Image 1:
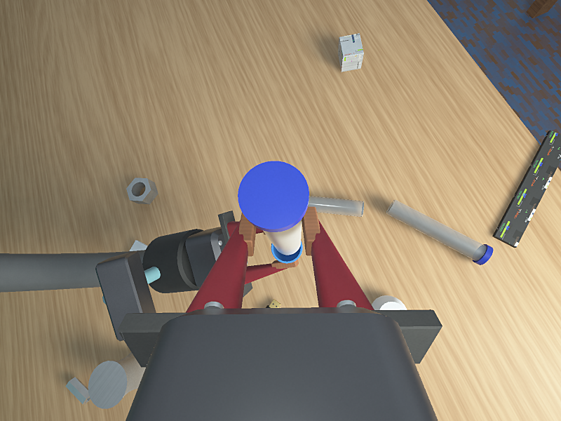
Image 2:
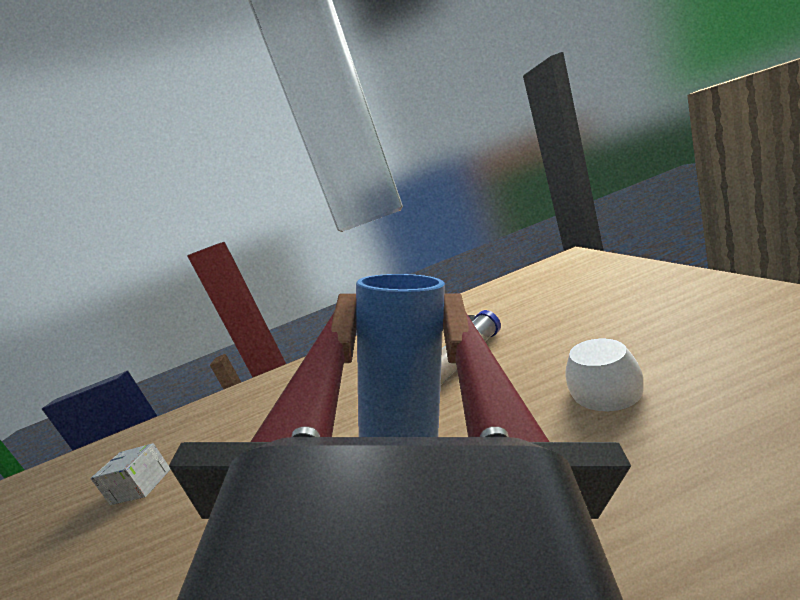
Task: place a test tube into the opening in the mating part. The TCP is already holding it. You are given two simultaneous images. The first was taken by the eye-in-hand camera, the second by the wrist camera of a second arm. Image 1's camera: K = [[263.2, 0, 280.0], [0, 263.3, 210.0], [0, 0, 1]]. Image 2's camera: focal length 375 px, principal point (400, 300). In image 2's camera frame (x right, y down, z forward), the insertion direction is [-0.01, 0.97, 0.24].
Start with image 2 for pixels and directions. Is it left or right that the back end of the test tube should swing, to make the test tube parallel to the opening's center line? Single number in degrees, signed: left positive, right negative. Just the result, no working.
-20
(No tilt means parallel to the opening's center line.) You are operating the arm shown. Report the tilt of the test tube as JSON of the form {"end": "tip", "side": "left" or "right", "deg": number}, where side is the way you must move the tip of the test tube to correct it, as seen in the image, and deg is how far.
{"end": "tip", "side": "left", "deg": 20}
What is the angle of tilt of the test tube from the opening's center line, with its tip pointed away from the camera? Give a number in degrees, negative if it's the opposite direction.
-1
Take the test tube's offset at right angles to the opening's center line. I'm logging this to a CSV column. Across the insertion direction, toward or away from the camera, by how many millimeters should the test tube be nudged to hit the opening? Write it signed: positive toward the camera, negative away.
2.7
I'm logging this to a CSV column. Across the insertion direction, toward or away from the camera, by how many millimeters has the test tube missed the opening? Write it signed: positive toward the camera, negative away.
-2.7
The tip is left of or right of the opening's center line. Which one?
Left
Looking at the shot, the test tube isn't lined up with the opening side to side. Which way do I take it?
Right
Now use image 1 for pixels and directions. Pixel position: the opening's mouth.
(286, 248)
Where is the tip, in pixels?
(287, 241)
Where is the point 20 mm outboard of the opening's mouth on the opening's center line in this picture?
(287, 253)
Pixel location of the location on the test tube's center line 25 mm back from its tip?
(286, 237)
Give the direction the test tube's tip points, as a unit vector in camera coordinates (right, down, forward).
[0.07, 0.25, 0.96]
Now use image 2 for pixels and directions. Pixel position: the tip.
(371, 221)
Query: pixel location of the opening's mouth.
(400, 281)
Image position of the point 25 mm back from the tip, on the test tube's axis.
(343, 145)
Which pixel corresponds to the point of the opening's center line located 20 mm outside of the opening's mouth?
(401, 220)
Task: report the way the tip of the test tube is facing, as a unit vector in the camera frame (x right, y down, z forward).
[0.34, 0.92, 0.21]
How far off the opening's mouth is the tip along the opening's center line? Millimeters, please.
19.4 mm
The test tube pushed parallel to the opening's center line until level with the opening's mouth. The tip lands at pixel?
(371, 279)
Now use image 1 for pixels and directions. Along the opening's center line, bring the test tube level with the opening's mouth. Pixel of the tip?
(286, 237)
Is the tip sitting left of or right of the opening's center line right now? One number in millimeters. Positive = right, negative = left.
0.0
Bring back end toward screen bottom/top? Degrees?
Toward screen bottom, 20°
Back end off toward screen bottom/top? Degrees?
Toward screen top, 20°
